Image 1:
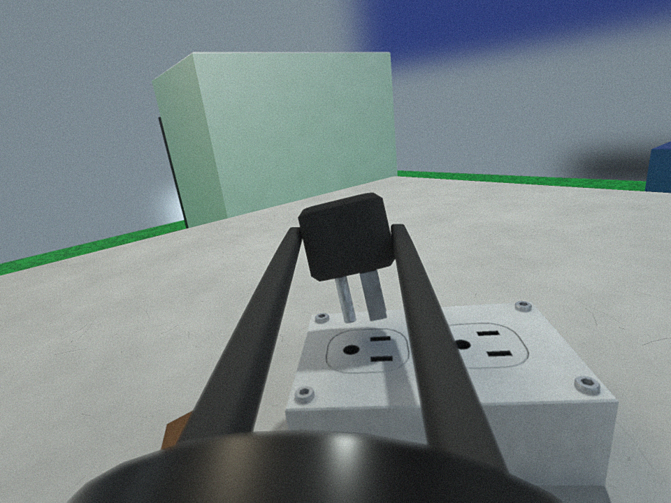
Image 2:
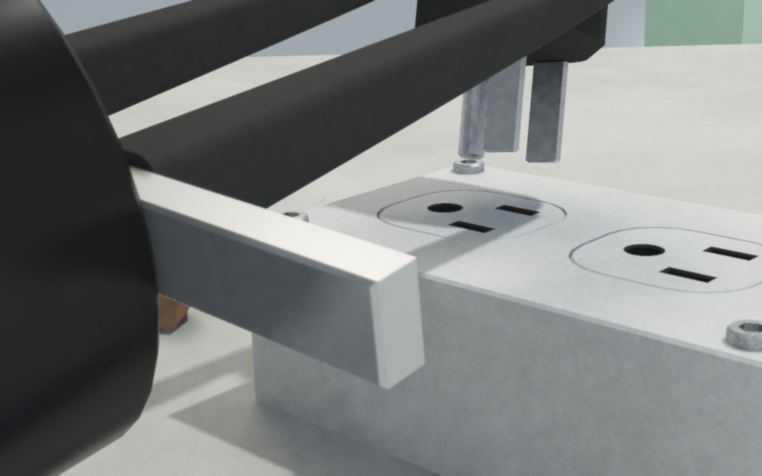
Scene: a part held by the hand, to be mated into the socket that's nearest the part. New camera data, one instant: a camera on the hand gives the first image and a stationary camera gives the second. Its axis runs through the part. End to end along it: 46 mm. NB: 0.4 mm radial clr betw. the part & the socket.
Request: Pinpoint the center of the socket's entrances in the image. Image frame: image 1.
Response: (367, 349)
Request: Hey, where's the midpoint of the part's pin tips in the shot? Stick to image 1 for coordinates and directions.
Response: (365, 319)
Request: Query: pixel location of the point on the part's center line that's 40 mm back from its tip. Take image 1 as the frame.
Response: (342, 216)
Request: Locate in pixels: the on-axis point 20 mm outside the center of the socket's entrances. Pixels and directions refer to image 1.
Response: (362, 300)
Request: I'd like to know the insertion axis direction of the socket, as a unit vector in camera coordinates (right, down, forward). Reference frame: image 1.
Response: [0.11, 0.94, 0.33]
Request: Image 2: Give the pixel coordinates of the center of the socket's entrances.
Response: (471, 213)
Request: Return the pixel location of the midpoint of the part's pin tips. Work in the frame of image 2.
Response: (497, 157)
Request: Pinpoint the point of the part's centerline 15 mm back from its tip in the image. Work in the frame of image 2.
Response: (505, 72)
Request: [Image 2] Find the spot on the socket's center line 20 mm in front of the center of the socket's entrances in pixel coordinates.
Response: (470, 98)
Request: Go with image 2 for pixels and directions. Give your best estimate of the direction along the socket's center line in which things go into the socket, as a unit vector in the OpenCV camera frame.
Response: [0.03, 0.96, 0.29]
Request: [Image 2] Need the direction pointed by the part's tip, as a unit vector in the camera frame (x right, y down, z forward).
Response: [-0.09, 1.00, -0.04]
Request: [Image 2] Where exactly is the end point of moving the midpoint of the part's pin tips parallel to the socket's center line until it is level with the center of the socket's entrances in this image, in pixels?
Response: (497, 204)
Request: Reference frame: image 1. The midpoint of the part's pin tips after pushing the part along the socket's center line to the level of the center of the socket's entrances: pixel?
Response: (367, 338)
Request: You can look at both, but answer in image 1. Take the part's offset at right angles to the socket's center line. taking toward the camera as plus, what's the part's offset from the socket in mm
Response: -7 mm
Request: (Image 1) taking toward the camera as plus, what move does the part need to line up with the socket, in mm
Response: +7 mm
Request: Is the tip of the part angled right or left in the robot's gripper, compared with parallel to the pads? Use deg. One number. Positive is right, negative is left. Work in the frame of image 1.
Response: 11
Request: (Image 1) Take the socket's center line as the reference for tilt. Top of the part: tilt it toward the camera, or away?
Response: Toward
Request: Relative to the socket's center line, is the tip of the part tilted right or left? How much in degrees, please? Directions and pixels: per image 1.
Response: right, 7°
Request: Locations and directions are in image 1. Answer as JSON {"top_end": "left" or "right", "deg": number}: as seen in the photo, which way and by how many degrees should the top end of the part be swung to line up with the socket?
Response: {"top_end": "right", "deg": 7}
